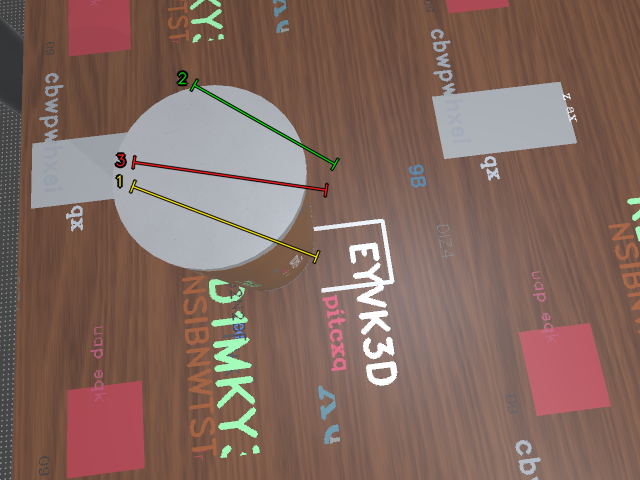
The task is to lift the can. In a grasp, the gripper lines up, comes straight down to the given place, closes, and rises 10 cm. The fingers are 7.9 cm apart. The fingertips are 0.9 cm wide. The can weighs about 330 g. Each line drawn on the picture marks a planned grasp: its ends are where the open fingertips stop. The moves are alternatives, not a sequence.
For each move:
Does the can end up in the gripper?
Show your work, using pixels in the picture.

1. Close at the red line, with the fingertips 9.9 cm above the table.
Open fingertips: (133, 162) and (326, 190)
Way in: clear.
The fingers overlap it by 2.3 cm from their tips.
Width at the pads: 6.5 cm
Once gripped, the pads press on it about 5° from head-on.
Weight: about 330 g
Center of mass: (245, 217), 0.7 cm horizontally from the middle of where it's gripped
The pads can hold that.
Answer: Yes.

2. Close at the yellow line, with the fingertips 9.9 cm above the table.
Open fingertips: (132, 186) and (316, 256)
Way in: clear.
The fingers overlap it by 2.3 cm from their tips.
Width at the pads: 6.4 cm
Once gripped, the pads press on it about 10° from head-on.
Weight: about 330 g
Center of mass: (245, 217), 1.1 cm horizontally from the middle of where it's gripped
The pads can hold that.
Answer: Yes.
